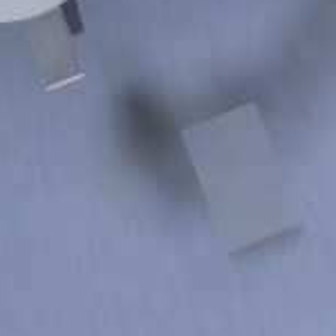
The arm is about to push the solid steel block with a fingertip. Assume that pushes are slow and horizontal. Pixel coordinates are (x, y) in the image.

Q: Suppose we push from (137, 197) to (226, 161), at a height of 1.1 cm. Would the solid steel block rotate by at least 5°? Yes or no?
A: Yes
